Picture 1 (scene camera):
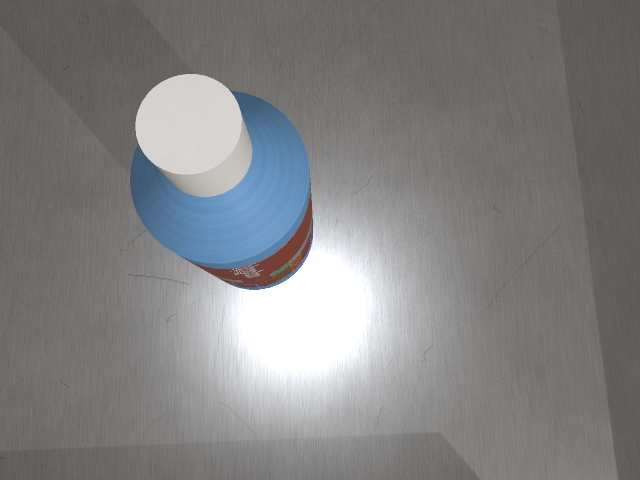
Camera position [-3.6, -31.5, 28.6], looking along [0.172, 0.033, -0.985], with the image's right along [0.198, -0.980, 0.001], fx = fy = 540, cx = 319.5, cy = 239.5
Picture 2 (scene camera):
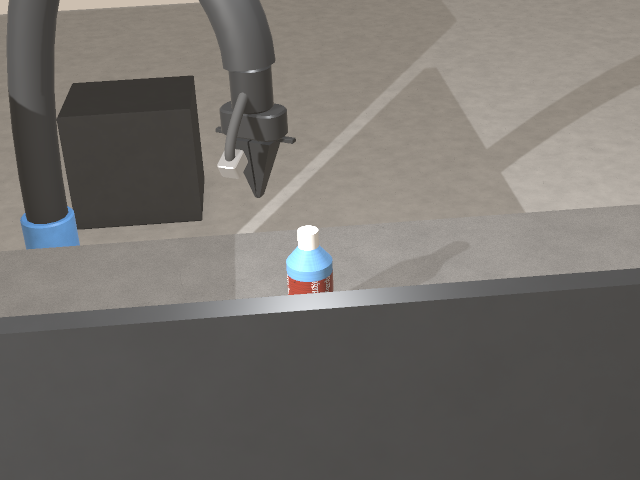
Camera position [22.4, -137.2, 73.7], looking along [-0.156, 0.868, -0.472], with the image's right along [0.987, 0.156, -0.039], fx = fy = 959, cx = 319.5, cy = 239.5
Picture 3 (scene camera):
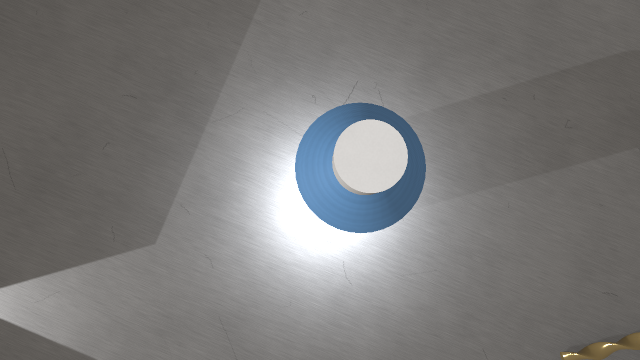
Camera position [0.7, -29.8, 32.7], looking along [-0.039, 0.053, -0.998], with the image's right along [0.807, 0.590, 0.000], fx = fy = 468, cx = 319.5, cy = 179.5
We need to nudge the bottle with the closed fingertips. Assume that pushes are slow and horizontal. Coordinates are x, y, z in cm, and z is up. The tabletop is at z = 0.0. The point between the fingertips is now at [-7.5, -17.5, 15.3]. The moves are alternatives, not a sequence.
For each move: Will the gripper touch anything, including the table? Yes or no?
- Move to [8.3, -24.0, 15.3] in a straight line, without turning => No
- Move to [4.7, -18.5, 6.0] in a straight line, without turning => Yes
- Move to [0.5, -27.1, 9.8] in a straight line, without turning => Yes
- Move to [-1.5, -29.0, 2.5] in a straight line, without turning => Yes
